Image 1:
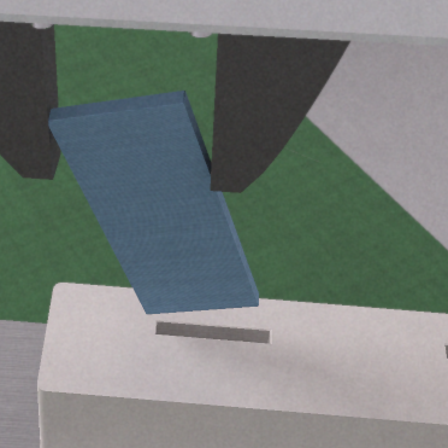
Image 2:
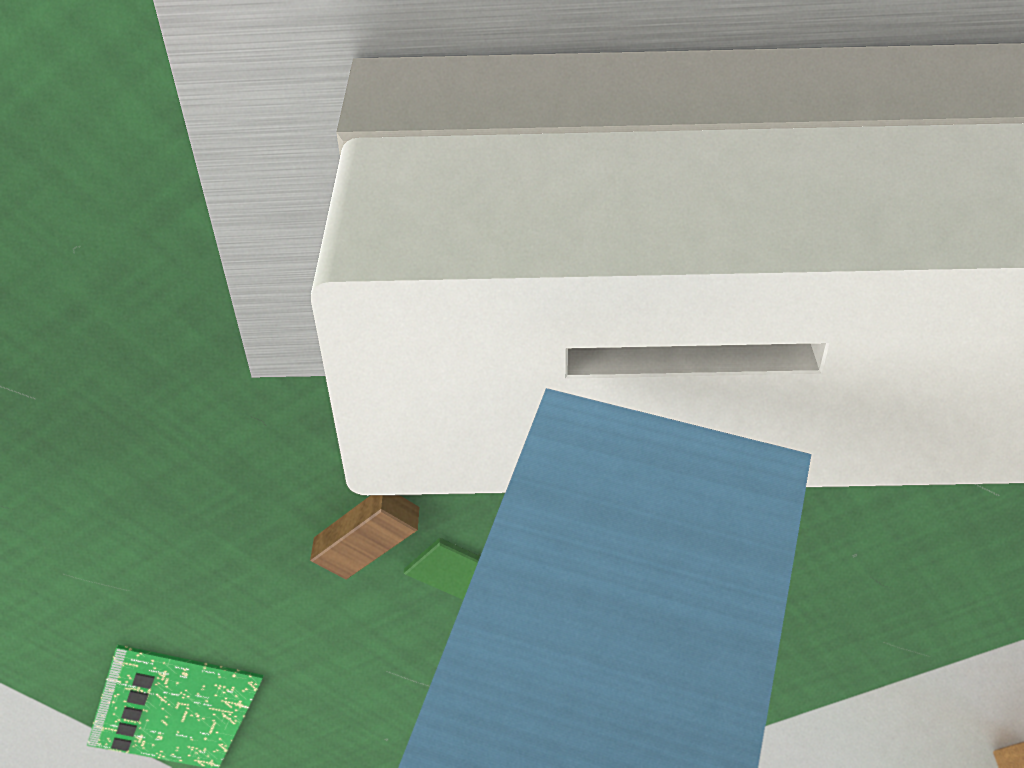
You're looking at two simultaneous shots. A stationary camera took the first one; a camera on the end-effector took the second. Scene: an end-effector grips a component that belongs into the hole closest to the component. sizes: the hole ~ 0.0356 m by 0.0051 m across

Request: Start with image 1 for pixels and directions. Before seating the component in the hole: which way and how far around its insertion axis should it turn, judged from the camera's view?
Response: counterclockwise 3°

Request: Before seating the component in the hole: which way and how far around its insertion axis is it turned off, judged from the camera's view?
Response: clockwise 3°

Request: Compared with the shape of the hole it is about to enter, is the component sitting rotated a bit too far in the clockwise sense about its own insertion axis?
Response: Yes

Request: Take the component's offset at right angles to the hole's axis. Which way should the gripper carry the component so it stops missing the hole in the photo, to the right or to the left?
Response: It should carry it to the right.

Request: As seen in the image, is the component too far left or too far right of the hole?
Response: Too far left

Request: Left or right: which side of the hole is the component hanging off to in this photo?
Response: left

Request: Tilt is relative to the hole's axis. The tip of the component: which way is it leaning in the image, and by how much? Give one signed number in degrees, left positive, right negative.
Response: -18°

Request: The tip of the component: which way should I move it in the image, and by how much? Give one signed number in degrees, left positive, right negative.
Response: 18°

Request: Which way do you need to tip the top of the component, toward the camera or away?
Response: away
